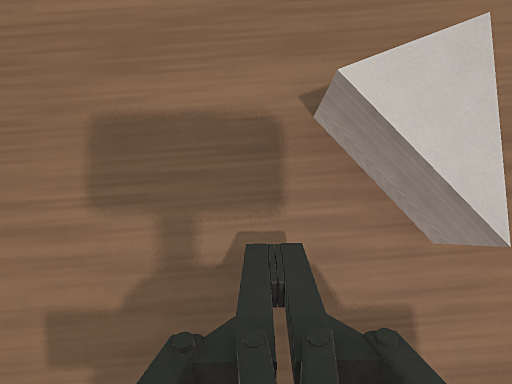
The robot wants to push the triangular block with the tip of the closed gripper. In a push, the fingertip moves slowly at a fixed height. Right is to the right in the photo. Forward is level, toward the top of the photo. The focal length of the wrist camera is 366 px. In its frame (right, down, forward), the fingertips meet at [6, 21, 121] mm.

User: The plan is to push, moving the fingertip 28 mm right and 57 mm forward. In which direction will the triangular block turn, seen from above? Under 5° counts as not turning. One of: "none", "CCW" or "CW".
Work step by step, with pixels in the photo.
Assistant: The push goes from [273, 255] to [353, 90].
In the photo, it goes mostly up.
The center of mass is at [412, 128].
The push's line passes left of the center of mass.
Pushing up, left of the center of mass, turns it clockwise.
Answer: CW
